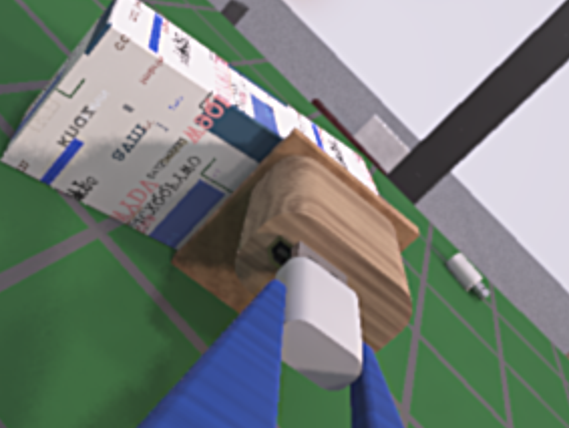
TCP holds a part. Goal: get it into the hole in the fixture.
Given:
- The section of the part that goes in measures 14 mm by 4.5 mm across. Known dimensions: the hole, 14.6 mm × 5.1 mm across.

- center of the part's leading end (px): (316, 264)
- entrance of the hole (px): (296, 265)
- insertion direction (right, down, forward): [0.03, -0.29, 0.96]
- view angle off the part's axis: 35°
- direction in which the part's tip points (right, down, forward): [0.03, -0.29, 0.96]
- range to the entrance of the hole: 13.8 cm
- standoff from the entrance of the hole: 2 mm
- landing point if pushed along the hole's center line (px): (316, 259)
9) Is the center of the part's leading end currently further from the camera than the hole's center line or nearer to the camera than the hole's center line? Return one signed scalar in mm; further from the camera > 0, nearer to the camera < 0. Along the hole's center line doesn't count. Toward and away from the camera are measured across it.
-2
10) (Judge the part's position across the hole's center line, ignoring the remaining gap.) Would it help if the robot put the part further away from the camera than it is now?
Yes
